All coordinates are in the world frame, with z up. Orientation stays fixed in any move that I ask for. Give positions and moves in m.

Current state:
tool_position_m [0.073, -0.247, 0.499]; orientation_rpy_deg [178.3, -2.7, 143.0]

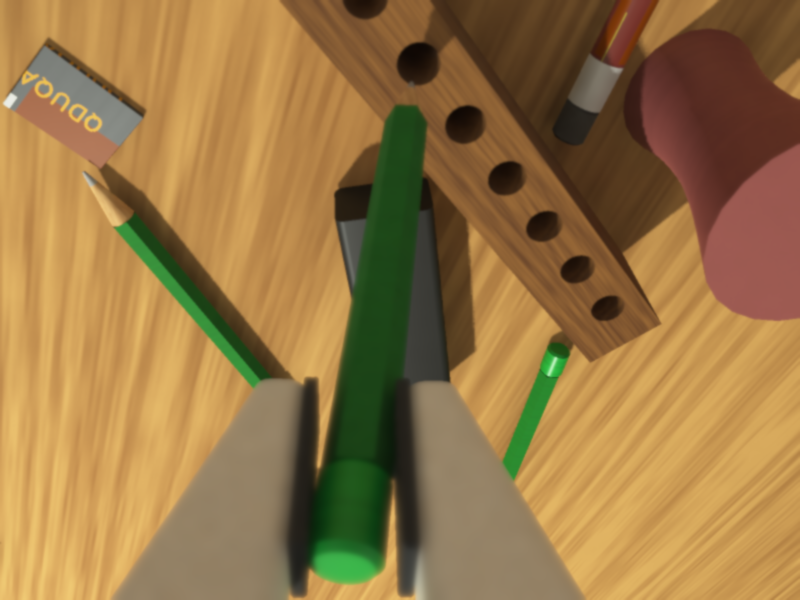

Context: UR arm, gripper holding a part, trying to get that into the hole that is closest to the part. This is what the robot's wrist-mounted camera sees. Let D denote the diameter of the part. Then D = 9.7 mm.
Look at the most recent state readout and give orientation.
[178.3, -2.7, 143.0]
